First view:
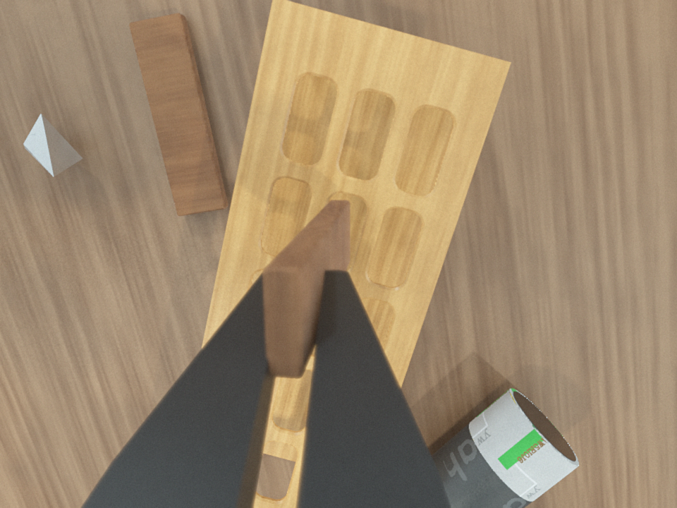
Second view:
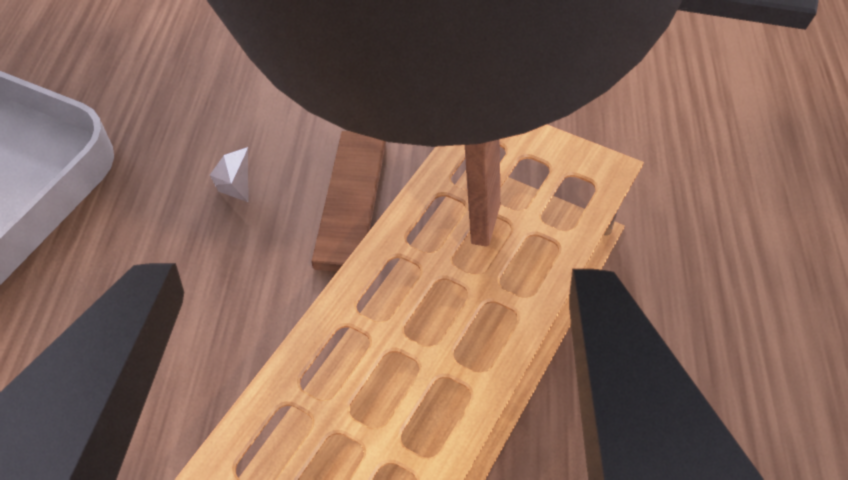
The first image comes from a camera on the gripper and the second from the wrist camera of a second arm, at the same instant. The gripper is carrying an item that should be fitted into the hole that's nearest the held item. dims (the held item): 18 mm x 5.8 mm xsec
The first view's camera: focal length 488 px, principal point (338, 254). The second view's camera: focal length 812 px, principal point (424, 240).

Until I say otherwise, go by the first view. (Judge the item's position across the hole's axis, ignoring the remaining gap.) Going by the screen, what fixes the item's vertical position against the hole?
Bring it lower
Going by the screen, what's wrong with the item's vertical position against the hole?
It's high
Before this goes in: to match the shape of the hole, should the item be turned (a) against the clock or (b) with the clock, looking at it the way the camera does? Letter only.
b
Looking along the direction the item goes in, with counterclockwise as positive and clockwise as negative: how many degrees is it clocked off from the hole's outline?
15.0°
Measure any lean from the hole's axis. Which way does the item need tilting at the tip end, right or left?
Left
